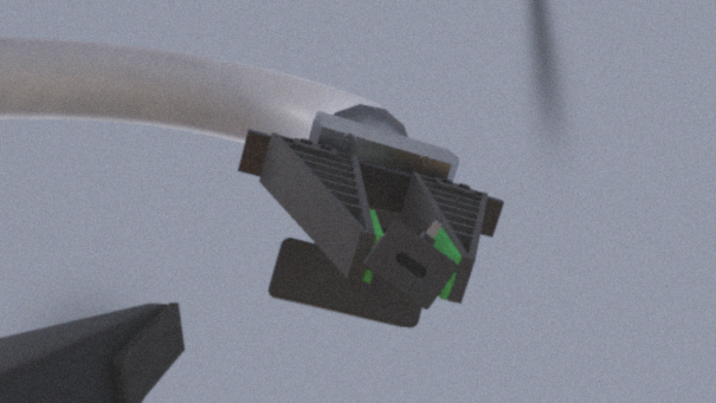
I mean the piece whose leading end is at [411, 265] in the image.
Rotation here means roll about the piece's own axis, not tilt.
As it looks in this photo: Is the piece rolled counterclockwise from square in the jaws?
no

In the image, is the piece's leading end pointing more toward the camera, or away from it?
toward

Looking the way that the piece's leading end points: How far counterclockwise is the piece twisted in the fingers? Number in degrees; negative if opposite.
22

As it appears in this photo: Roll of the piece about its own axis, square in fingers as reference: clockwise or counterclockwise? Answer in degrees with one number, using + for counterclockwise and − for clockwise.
-22

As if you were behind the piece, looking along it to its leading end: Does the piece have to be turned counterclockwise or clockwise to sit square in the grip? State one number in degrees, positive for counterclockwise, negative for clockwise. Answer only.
-22
